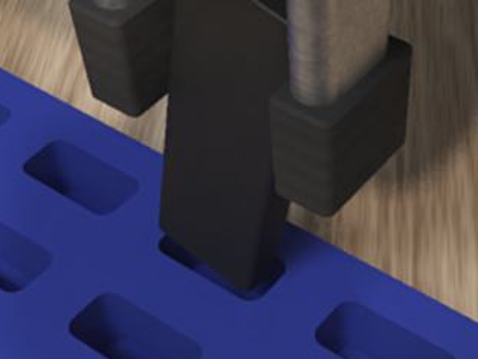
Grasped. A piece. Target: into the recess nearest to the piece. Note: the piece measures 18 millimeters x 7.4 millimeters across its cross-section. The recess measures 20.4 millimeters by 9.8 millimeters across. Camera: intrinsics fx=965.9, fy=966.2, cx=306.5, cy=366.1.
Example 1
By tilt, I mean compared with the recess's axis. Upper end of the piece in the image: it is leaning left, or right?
right
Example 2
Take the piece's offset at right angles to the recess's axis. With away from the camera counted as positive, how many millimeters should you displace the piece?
0.8 mm
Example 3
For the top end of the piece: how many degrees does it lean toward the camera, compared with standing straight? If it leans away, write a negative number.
+8.3°
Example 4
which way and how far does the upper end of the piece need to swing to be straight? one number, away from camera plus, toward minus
+8.3°
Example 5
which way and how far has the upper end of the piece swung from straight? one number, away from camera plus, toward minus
-8.3°
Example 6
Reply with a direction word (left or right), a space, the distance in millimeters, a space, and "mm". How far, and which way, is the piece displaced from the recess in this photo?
left 0.6 mm
